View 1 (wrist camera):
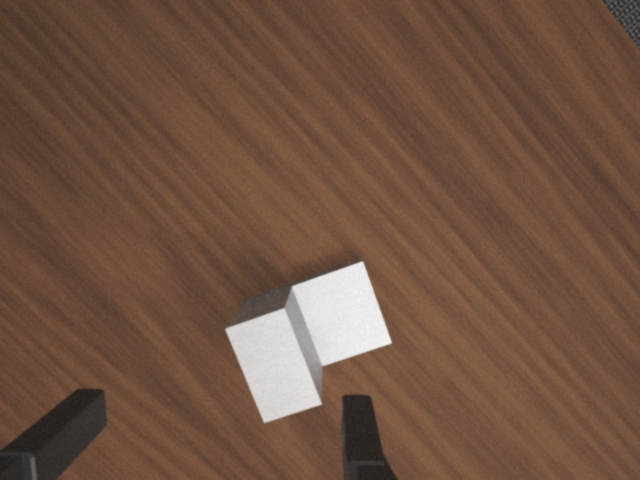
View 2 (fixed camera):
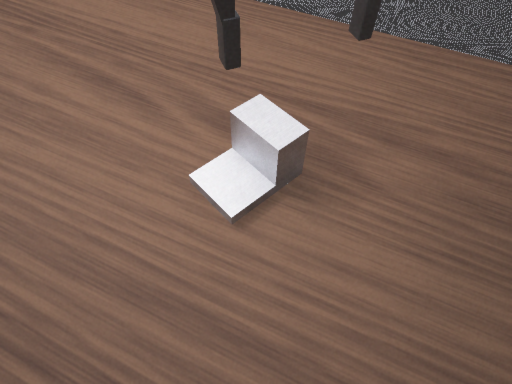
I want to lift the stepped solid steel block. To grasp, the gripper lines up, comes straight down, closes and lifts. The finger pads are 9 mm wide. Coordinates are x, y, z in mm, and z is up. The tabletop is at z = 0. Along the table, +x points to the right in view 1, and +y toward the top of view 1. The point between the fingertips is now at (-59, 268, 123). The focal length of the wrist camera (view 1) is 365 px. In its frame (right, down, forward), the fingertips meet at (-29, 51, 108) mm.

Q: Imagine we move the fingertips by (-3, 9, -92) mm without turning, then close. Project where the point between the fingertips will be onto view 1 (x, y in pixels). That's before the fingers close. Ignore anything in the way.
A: (263, 293)

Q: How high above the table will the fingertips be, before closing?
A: 31 mm

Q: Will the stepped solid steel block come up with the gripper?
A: No
